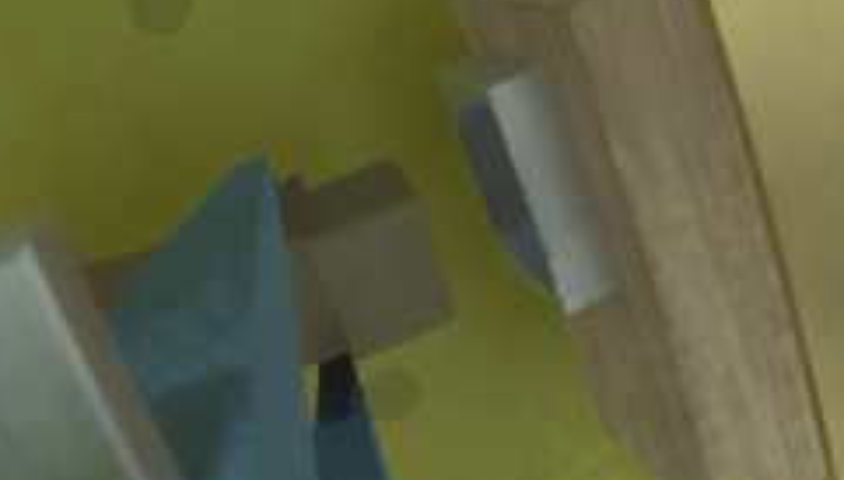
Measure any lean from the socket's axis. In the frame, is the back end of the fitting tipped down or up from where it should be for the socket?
up
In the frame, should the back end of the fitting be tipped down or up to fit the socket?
down
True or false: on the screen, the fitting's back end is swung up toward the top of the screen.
True
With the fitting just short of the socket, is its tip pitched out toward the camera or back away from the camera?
Out toward the camera
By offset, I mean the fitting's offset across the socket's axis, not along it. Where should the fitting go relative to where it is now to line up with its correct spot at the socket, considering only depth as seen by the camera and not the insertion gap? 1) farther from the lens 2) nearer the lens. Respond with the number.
2
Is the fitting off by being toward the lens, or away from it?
Away from the lens, 5.7 mm.
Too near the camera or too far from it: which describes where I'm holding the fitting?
Too far from it.
